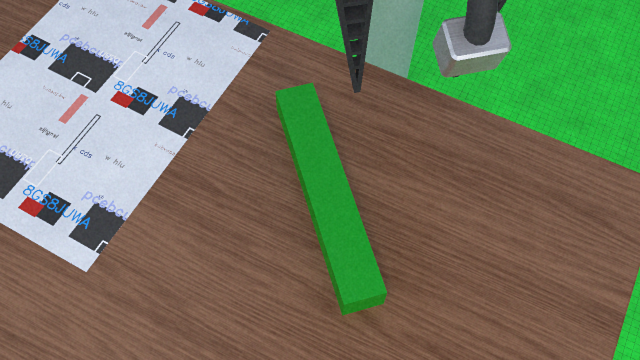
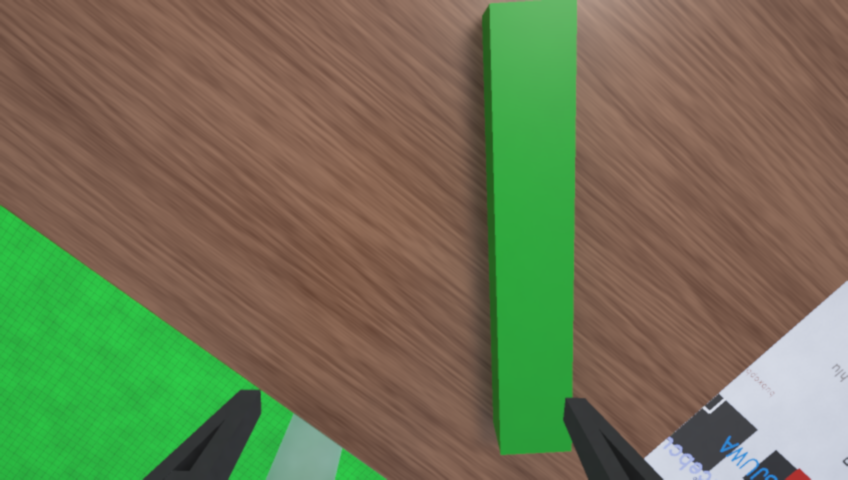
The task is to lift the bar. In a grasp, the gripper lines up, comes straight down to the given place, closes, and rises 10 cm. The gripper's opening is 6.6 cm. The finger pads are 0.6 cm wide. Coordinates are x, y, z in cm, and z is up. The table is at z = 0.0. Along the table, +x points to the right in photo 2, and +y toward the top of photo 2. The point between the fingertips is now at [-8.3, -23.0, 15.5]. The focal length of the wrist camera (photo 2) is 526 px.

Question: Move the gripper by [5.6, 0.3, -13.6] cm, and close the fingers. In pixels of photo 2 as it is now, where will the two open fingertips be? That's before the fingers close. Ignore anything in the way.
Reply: [466, 239] and [607, 244]

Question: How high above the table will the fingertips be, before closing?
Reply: 1.9 cm

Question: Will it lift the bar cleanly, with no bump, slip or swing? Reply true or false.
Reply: true

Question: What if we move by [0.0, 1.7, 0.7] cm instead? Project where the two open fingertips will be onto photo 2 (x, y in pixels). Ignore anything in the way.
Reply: [244, 341] and [578, 350]

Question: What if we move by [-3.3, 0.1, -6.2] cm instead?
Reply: [217, 296] and [416, 302]
